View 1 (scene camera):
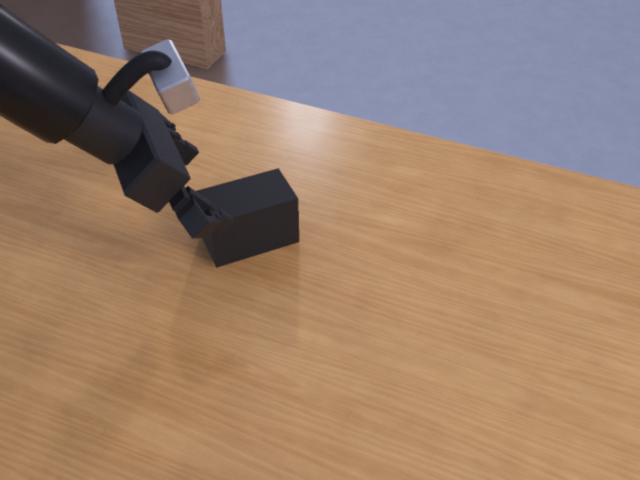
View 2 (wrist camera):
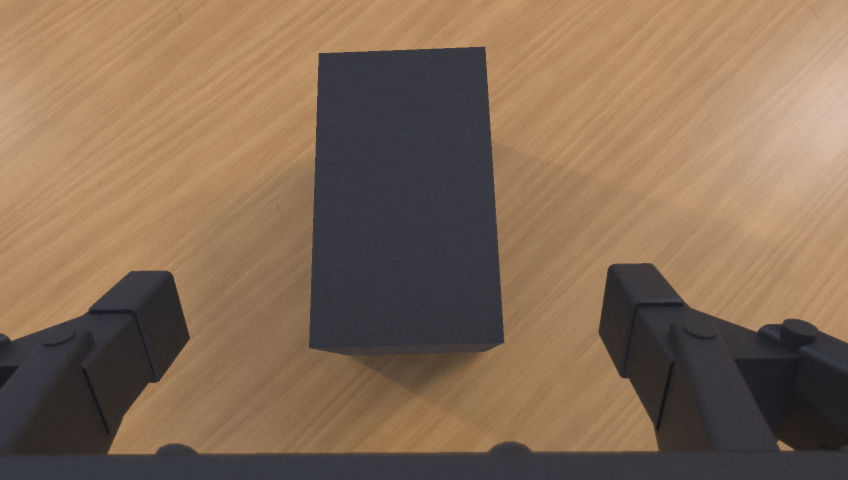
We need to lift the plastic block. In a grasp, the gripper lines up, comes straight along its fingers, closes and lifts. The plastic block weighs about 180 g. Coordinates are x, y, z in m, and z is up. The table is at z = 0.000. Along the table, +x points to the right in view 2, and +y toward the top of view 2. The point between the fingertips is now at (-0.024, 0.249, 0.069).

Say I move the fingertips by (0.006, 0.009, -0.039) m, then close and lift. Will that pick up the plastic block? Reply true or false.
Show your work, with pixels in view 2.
Open fingertips: (271, 290) and (577, 286)
Their height above the table: 0.030 m
Way in: clear.
The fingers overlap it by 0.029 m from their tips.
Width at the pads: 0.046 m
Once gripped, the pads press on it head-on.
Weight: about 180 g
Center of mass: (409, 216)
The pads can hold that.
Answer: true
